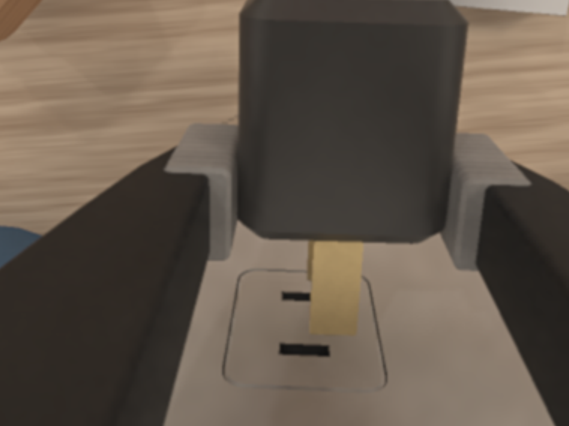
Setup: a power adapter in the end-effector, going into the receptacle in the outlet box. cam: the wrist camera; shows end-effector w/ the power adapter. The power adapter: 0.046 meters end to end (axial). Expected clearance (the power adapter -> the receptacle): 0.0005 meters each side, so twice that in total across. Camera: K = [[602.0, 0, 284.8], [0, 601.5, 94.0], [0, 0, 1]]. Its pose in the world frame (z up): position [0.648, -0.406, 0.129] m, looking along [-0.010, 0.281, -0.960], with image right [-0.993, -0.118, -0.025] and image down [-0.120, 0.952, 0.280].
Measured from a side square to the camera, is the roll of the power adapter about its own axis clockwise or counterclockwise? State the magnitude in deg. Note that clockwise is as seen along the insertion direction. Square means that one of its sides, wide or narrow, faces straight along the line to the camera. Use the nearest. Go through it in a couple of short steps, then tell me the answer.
Across its tip, its midline runs from (307, 304) to (351, 305)
Square to the camera, that would run from (307, 302) to (351, 306)
So it's rolled about 6° counterclockwise
=> Counterclockwise, 6 degrees

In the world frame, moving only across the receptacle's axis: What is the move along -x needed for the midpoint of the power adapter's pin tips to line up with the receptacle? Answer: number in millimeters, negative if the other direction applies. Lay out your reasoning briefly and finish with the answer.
Move right ≈ -3.7 mm, along [-0.99, -0.09, 0.06]
Move farther from the camera ≈ 3.4 mm, along [-0.06, -0.01, -1.00]
x: -3.7 × -0.99 + 3.4 × -0.06 = 3.5 mm
=> -3.5

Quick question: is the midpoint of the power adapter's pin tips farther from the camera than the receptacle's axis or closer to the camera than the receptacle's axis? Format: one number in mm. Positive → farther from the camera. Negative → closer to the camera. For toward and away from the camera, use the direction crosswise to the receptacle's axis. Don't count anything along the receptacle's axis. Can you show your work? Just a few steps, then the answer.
Tip at (329, 304), receptacle at (304, 321)
Gap along the axis ≈ 5.8 mm
Pushed straight in, it lands at (327, 338)
Its miss has a component of 14.8 px closer to the camera
Scale that way ≈ 4.32 px/mm
Offset = 14.8 / 4.32 = 3.4 mm
=> -3.4

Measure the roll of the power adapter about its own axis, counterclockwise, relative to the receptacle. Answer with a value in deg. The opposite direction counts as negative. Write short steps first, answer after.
Across its tip, its midline runs from (307, 304) to (351, 305)
Matched to the receptacle, that would run from (307, 303) to (351, 305)
So it's rolled about 1° counterclockwise
=> 1

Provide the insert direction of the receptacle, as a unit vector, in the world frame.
[-0.09, 1.00, 0.00]

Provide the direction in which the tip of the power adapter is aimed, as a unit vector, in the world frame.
[-0.09, 1.00, 0.01]

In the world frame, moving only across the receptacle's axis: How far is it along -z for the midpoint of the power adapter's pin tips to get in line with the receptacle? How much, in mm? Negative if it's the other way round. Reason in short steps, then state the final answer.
Move right ≈ -3.7 mm, along [-0.99, -0.09, 0.06]
Move farther from the camera ≈ 3.4 mm, along [-0.06, -0.01, -1.00]
z: -3.7 × 0.06 + 3.4 × -1.0 = -3.6 mm
=> 3.6

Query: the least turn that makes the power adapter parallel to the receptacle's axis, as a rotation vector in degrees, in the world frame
[-1, 0, 0]

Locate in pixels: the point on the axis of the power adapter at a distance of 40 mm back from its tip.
(345, 33)

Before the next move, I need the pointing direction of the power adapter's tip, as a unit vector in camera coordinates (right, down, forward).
[-0.03, 0.96, 0.27]

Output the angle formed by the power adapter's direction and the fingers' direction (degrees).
90 degrees

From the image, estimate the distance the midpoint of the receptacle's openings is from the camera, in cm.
9.9 cm

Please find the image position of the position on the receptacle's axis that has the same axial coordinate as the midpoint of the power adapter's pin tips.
(305, 289)
